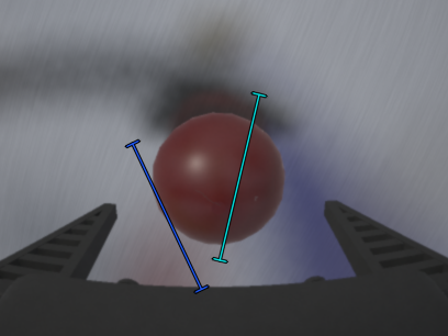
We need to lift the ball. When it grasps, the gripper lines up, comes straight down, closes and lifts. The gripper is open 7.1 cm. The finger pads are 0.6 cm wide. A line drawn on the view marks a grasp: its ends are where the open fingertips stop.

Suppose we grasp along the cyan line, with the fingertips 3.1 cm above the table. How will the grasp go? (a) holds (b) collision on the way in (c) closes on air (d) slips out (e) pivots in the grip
a
